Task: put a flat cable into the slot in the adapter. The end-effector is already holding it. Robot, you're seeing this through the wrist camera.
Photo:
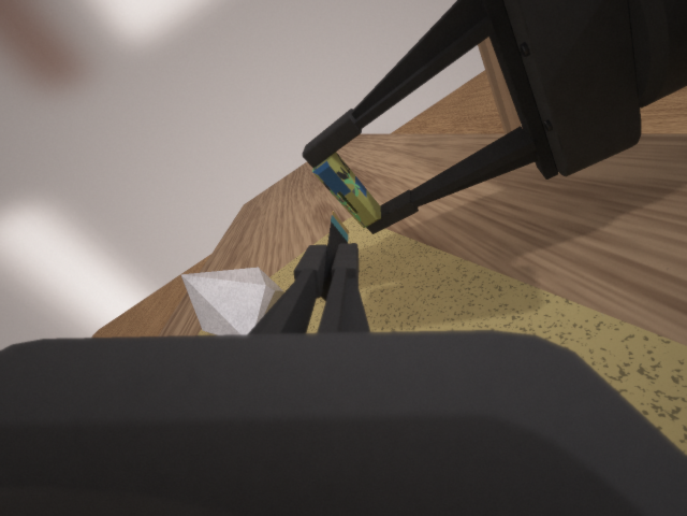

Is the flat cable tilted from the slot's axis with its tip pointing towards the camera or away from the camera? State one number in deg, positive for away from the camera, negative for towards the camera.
-2

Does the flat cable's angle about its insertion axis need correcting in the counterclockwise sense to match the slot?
Yes.

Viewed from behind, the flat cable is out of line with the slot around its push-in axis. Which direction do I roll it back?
Counterclockwise

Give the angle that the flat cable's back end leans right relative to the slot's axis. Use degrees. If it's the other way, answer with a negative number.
-1

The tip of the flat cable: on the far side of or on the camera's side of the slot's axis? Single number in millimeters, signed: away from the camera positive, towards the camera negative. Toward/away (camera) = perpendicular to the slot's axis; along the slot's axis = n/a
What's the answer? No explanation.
6.7

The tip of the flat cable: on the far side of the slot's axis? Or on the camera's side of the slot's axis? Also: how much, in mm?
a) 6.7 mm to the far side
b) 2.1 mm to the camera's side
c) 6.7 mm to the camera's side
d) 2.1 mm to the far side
a

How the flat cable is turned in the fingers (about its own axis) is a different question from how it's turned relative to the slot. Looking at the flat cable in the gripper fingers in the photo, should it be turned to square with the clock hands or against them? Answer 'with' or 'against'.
with

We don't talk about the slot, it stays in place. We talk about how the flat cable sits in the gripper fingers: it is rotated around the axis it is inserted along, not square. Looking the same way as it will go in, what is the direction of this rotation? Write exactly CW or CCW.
CCW

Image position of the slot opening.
(348, 203)

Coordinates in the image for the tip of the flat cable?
(340, 221)

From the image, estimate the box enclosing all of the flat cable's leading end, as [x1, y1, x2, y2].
[331, 210, 348, 231]

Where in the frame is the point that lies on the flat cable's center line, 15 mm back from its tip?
(338, 238)

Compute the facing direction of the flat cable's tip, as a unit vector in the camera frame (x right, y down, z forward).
[0.06, -0.71, 0.70]

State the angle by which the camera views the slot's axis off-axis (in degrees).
33°

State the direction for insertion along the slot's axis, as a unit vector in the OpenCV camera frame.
[0.05, -0.69, 0.73]

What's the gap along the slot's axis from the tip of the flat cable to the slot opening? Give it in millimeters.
9.3 mm

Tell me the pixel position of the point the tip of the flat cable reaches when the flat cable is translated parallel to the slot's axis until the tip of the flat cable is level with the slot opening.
(341, 212)

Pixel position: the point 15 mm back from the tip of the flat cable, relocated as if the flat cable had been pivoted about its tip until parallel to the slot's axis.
(339, 237)
